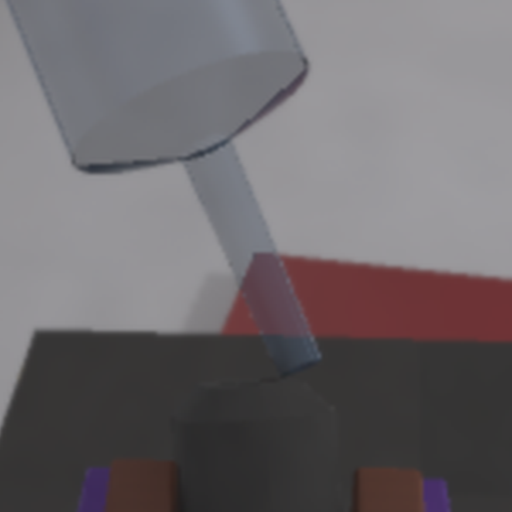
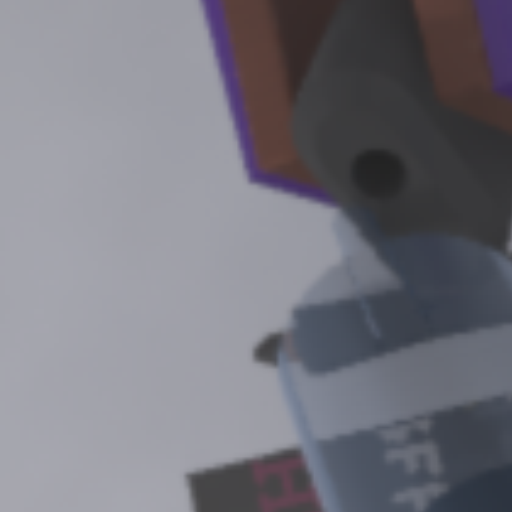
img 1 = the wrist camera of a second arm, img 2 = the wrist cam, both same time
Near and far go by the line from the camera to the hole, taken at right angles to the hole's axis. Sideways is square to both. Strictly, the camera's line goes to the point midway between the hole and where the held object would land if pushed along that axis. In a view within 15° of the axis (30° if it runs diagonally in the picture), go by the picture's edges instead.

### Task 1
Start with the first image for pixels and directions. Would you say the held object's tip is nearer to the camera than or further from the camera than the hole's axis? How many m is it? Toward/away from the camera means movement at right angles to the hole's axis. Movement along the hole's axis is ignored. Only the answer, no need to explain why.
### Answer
Further, 0.0030 m
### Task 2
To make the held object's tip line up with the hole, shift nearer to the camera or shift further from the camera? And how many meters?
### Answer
Nearer, 0.0030 m
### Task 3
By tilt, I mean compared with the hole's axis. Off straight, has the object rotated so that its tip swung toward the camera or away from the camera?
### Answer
Toward the camera
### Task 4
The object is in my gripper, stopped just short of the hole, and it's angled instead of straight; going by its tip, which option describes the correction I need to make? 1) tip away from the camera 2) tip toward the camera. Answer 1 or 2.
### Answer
1
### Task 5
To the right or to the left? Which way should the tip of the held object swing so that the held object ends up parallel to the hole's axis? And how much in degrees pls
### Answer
Left, 19°
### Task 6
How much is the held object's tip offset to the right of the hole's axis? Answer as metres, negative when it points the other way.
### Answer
0.0041
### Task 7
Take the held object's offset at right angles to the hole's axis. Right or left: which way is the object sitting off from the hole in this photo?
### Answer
right
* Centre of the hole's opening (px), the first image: [250, 382]
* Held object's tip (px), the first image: [300, 368]
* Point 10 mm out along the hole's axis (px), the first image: [241, 256]
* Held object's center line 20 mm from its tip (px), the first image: [206, 149]
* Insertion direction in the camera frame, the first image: [0.07, 1.00, -0.06]
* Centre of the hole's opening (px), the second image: [378, 174]
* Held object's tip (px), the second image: [353, 223]
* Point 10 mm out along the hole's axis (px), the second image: [360, 229]
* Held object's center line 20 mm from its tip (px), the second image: [405, 335]
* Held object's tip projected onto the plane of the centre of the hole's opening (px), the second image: [354, 218]
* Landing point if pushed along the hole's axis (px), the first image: [301, 378]
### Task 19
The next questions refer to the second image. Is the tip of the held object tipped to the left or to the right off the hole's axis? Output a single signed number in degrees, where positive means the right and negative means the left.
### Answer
-20
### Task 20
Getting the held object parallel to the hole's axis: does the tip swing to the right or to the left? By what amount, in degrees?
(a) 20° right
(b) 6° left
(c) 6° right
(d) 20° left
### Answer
a
